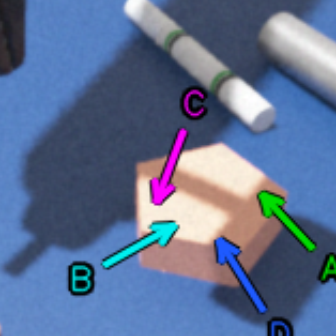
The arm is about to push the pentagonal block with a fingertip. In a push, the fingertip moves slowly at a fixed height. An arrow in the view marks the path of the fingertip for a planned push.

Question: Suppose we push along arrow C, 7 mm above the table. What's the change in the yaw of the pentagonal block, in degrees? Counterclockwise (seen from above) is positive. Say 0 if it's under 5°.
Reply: 26
